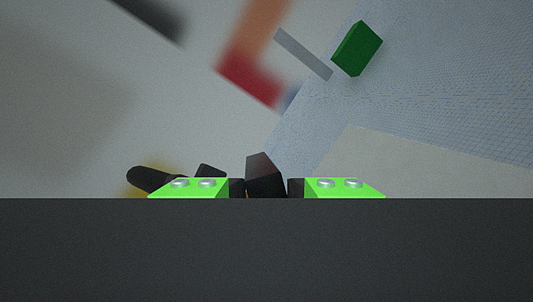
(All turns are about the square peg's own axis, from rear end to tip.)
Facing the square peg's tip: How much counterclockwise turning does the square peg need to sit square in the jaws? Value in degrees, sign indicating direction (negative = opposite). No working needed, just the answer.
15
